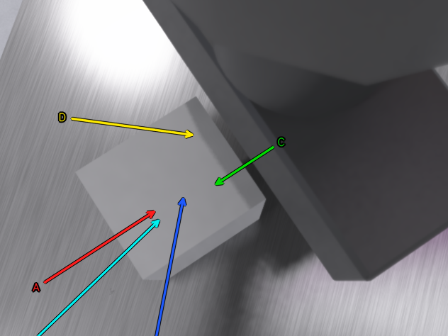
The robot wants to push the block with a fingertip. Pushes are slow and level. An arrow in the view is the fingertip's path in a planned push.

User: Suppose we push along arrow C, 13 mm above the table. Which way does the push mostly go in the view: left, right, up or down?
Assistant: left

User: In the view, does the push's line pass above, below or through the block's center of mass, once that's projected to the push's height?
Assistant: Through it

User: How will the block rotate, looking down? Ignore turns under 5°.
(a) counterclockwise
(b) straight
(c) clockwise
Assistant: b
